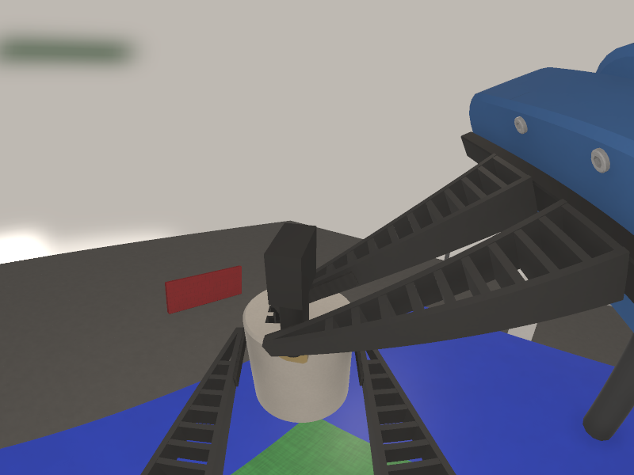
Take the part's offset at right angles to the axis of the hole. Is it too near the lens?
Yes
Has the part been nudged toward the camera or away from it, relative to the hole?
Toward it
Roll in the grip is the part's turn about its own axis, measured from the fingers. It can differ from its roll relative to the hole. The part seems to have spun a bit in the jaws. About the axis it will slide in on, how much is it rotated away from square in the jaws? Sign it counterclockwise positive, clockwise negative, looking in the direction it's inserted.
-10°
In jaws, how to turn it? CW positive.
-10°
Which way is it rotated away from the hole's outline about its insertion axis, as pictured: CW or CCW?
CW
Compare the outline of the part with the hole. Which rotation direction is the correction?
Counterclockwise
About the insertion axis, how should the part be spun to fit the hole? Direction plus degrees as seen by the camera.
CCW 10°
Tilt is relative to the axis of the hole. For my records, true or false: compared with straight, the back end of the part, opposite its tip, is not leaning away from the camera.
True
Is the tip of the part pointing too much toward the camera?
No
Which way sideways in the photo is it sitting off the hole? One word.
right
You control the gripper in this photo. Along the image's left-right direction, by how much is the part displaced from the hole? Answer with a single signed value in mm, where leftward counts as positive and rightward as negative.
-4.2 mm
